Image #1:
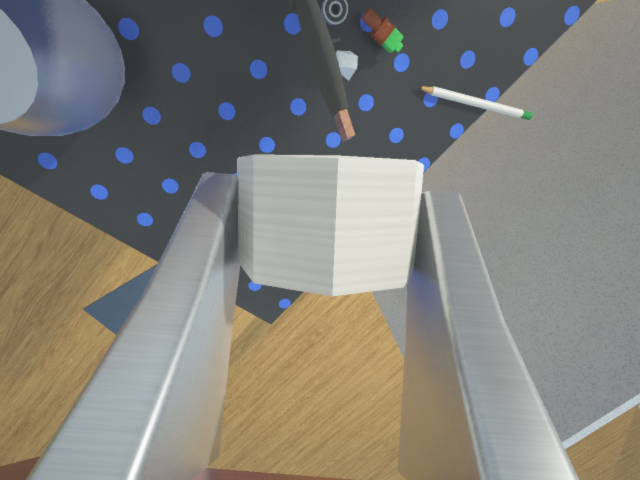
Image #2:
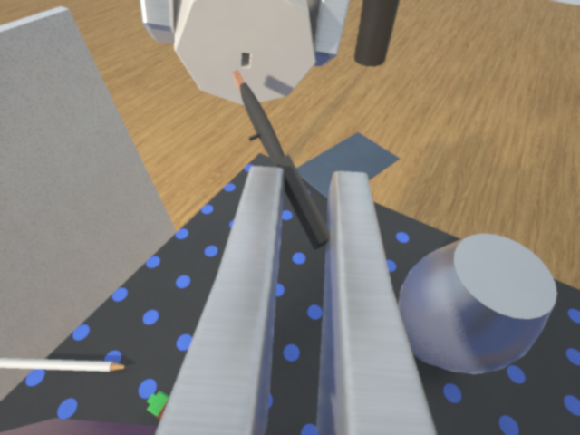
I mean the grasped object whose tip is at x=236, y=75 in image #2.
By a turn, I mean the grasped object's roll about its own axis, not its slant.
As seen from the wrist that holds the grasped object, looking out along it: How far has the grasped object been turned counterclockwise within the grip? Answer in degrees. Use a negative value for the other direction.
-3

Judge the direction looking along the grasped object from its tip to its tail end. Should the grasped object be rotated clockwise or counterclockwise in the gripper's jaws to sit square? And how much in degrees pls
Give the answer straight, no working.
clockwise, 3 degrees
